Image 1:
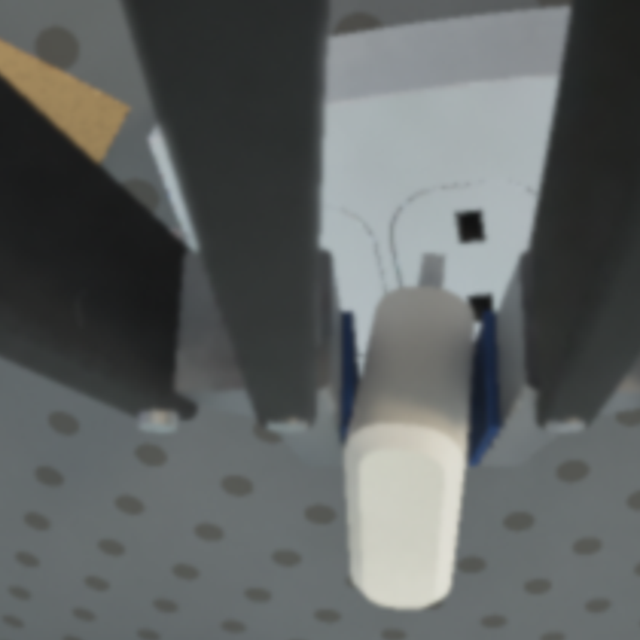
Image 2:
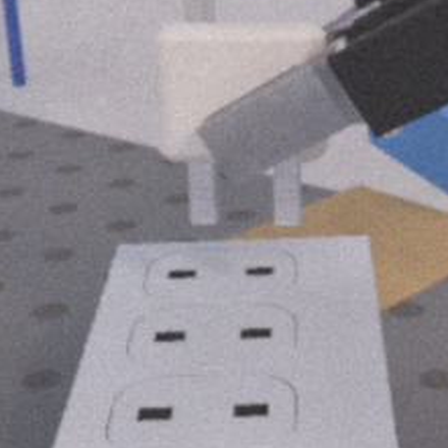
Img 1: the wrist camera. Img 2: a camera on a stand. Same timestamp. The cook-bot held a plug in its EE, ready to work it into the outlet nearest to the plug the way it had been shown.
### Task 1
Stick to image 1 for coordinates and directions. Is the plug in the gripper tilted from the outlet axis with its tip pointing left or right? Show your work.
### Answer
Tip at (431, 314)
50 mm back along its center line: (401, 532)
If it were straight, that would be at (434, 532)
The difference has a component of 32.9 px left
At about 6.94 px/mm, that's 32.9 / 6.94 = 4.7 mm
Its back end leans asin(4.7 / 50) = 5° that way, so its tip points right
Answer: right

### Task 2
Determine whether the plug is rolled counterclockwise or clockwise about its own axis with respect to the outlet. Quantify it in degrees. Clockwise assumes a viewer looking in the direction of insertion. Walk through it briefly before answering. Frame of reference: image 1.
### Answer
Across its tip, its midline runs from (420, 313) to (442, 315)
Matched to the outlet, that would run from (421, 315) to (442, 313)
So it's rolled about 10° clockwise
Answer: 10° clockwise

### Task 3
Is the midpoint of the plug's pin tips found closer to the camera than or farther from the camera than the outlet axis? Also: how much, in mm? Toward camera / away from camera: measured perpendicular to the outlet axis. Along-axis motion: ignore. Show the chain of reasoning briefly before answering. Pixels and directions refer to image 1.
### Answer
Image 1: tip at (431, 314), outlet at (476, 269)
Image 2: tip at (246, 224), outlet at (212, 334)
Let g be the gap along the axis, d the offset away from image 1's camera, and s the offset to the right in image 1
s ≈ -9.4 mm
In image 1 it looks 7.7 mm out along the axis: 0.58 g + 0.81 d + 0.04 s = 7.7
In image 2 it looks 27.3 mm out along the axis: 0.89 g + 0.08 d - 0.45 s = 27.3
Solving: g = 26.7 mm, d = -9.2 mm
Answer: 9.2 mm closer
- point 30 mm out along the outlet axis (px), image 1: (484, 360)
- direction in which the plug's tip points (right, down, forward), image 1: [0.13, -0.74, 0.66]
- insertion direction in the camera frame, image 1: [0.03, -0.74, 0.68]
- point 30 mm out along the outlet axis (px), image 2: (205, 227)
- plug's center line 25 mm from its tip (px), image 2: (242, 129)
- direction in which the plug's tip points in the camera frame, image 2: [0.03, 0.97, 0.25]
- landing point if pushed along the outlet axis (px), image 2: (252, 318)
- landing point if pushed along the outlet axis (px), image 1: (430, 236)
